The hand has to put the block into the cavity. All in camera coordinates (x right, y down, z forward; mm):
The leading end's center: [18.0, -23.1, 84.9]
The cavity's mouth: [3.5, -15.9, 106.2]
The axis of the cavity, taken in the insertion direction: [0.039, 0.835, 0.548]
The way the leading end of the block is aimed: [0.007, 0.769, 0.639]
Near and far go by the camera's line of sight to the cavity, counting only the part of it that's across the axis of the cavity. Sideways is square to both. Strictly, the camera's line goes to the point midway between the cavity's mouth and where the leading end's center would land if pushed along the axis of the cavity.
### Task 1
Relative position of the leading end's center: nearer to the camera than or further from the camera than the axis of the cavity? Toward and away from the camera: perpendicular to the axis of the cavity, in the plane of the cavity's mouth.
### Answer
Nearer
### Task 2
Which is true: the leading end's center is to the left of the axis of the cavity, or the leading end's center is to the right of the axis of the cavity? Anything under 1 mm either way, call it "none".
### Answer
Right
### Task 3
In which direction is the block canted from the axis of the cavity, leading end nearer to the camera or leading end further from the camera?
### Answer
Further
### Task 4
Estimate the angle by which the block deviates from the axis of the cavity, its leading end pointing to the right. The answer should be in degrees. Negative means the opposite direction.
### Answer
-2
